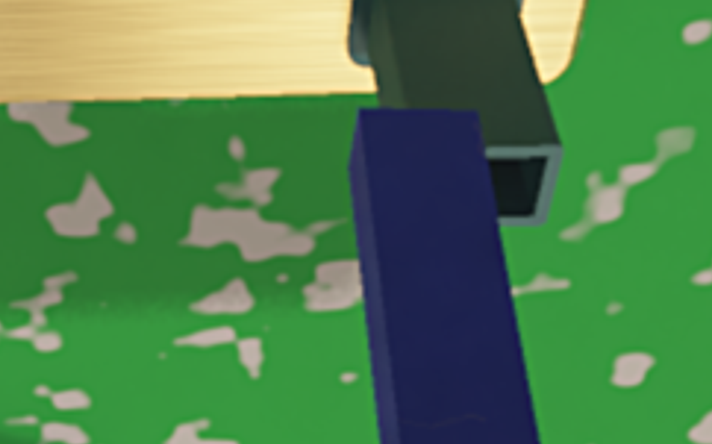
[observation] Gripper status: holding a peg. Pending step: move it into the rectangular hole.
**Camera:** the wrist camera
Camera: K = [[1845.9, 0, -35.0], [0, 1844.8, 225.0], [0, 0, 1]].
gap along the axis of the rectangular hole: 0.4 mm
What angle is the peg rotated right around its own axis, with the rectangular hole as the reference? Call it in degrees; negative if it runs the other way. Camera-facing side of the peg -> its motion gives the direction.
2
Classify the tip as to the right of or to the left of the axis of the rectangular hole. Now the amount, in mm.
left, 4.9 mm
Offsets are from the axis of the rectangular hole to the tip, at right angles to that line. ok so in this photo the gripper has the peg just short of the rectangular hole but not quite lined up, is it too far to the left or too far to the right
too far to the left
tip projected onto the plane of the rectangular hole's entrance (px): (410, 136)
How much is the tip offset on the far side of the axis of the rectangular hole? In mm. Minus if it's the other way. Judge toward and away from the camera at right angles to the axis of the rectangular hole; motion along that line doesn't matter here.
-8.6
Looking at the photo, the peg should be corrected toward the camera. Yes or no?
No
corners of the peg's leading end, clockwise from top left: (358, 107), (477, 110), (463, 170), (347, 167)
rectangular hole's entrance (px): (482, 188)
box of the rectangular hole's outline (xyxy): [418, 156, 548, 219]
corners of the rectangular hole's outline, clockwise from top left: (428, 159), (548, 156), (534, 216), (418, 219)
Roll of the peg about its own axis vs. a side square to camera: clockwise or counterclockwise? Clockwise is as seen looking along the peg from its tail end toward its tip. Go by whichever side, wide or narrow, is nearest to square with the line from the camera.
clockwise
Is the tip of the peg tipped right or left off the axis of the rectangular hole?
right
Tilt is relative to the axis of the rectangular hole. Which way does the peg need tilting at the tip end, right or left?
Left
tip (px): (411, 139)
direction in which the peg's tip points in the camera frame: [0.06, -0.72, 0.69]
